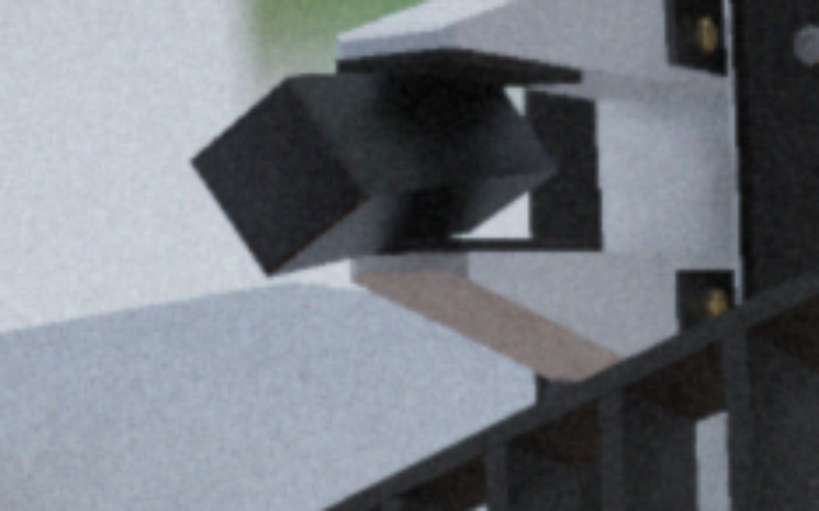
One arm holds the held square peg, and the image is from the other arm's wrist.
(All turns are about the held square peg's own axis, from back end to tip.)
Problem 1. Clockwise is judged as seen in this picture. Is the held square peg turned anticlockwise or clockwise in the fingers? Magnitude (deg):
Anticlockwise, 31 degrees
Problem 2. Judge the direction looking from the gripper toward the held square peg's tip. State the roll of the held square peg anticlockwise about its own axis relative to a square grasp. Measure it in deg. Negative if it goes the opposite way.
-31
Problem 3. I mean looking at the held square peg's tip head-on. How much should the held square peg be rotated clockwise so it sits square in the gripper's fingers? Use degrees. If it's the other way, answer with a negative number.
31
